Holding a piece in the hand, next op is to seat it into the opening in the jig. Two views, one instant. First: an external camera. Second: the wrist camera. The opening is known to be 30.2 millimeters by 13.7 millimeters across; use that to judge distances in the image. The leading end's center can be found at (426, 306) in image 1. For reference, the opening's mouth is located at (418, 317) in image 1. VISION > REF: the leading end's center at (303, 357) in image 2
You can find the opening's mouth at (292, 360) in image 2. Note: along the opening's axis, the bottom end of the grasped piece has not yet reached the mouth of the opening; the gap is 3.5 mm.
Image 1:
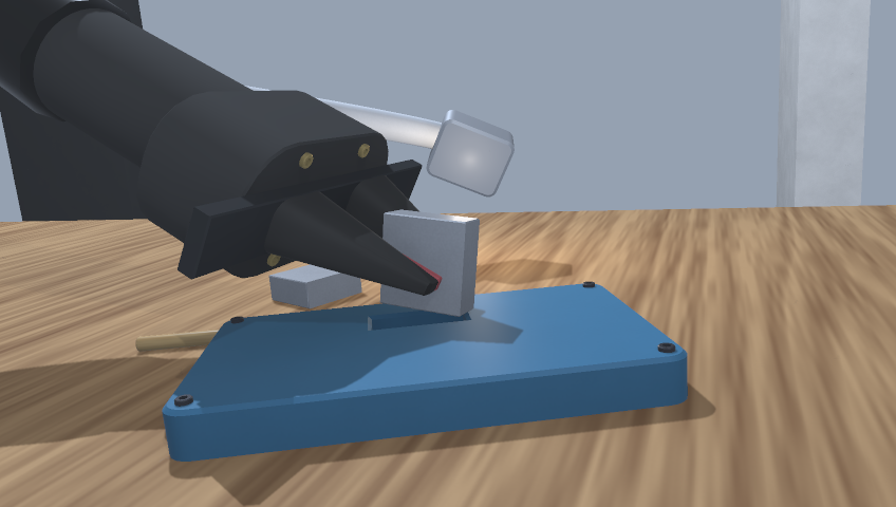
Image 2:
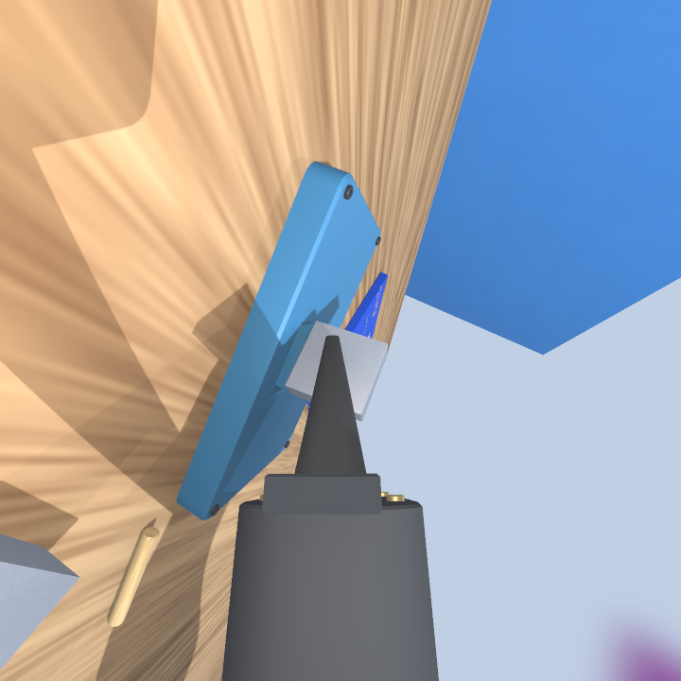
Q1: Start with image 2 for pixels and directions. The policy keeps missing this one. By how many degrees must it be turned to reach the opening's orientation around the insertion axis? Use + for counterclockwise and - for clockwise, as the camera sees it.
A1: 30°
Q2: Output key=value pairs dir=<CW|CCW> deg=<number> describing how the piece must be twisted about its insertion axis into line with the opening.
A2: dir=CCW deg=30
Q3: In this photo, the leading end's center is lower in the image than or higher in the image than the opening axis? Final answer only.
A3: higher
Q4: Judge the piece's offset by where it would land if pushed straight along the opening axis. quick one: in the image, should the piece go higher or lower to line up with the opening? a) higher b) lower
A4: b
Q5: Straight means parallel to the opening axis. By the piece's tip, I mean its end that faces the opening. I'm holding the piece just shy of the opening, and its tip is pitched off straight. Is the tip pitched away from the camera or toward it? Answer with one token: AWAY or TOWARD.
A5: AWAY
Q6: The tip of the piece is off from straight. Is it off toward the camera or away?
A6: away
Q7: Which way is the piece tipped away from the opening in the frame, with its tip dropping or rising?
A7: dropping
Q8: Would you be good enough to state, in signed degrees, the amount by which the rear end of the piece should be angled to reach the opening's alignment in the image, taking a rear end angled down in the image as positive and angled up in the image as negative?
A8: +7°
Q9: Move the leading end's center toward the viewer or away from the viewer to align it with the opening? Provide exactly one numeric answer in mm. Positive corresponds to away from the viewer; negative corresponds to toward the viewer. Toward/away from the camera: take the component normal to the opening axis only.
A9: +0.9
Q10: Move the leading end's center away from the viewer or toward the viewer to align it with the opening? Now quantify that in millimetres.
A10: 0.9 mm away
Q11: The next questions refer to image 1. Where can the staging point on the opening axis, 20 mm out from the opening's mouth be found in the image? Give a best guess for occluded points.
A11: (413, 257)
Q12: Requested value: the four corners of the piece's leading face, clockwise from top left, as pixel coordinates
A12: (379, 303), (396, 296), (473, 309), (459, 317)
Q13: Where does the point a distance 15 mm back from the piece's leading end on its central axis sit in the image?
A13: (429, 260)
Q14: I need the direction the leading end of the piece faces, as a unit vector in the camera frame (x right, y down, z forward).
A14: [-0.06, 0.98, 0.18]
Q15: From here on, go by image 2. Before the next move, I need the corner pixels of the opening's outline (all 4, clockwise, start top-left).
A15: (301, 325), (313, 324), (285, 390), (270, 397)
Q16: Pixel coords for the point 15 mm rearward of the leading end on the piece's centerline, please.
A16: (338, 369)
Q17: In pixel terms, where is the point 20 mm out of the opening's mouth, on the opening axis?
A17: (337, 383)
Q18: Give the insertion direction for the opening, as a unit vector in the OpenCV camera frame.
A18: [-0.88, -0.43, 0.22]
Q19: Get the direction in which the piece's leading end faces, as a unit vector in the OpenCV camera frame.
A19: [-0.92, -0.31, 0.25]
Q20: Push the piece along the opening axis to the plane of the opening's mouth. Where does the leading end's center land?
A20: (295, 353)
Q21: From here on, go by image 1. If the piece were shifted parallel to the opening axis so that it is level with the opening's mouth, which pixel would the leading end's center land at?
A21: (427, 316)
